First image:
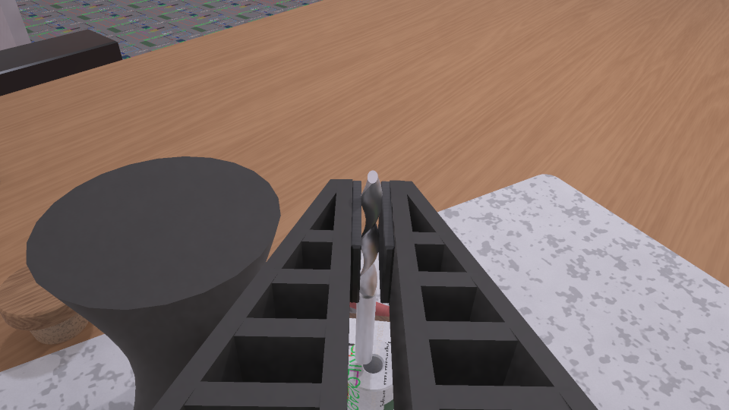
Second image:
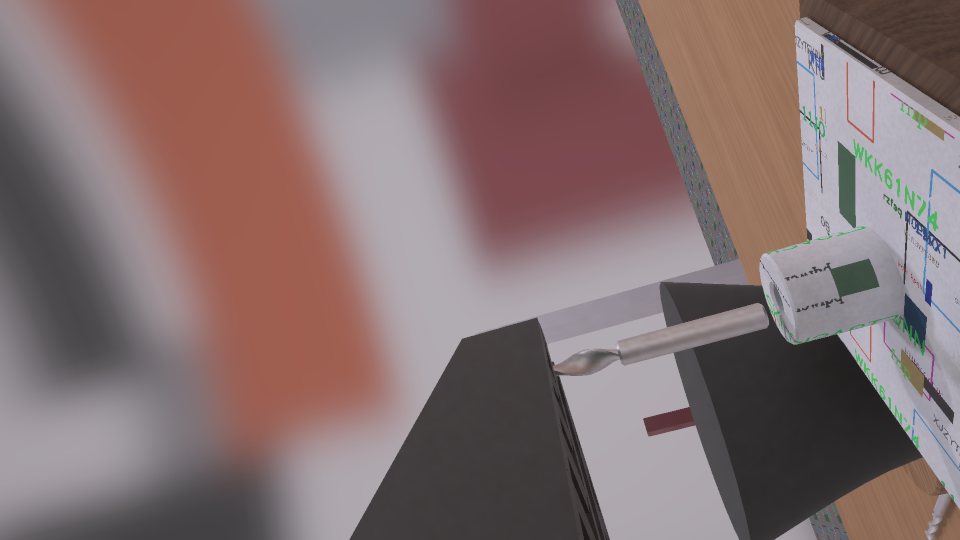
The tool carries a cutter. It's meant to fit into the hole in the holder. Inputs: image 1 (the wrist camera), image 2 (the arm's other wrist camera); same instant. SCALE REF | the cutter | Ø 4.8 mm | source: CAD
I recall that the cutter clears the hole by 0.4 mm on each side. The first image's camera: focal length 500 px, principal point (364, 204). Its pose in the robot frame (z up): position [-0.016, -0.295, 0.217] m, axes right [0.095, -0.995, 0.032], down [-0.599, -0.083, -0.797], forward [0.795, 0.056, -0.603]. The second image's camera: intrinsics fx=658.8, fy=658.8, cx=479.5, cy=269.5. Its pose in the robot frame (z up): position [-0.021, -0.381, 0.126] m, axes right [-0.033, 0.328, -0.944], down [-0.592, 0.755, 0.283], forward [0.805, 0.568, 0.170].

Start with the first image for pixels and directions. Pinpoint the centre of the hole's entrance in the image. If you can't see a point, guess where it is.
(372, 363)
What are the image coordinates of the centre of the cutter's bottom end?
(363, 358)
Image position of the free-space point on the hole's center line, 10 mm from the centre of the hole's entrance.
(374, 340)
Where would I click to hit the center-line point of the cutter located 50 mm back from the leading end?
(370, 215)
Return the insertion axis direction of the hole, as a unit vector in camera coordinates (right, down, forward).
[-0.03, 0.80, 0.60]
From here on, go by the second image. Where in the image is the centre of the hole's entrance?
(776, 299)
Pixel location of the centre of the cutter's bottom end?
(764, 314)
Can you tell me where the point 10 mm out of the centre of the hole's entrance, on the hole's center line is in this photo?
(720, 314)
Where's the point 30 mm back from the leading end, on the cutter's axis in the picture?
(602, 358)
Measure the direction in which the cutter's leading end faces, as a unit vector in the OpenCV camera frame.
[0.94, -0.28, -0.17]
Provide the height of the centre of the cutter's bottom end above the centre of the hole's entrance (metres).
0.0024 m
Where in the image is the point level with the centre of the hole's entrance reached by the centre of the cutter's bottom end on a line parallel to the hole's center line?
(778, 311)
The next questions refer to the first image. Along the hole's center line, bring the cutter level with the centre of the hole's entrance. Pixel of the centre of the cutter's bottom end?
(363, 363)
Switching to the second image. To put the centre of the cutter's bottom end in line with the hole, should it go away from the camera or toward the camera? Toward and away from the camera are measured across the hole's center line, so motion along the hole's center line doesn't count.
Toward
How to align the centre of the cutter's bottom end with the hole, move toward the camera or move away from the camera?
Toward
